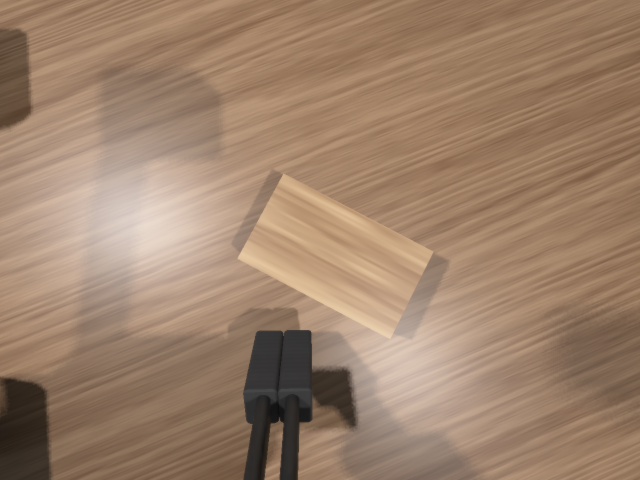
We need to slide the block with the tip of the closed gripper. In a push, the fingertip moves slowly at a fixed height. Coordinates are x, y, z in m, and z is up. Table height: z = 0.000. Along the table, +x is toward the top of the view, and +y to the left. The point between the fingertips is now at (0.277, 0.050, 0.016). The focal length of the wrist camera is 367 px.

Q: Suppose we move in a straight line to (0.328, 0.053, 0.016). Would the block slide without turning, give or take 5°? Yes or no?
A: No

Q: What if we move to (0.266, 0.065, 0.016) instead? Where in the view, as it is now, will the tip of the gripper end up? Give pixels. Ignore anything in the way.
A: (241, 376)

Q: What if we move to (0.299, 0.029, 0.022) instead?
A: (344, 282)

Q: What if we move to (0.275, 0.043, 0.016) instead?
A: (303, 351)
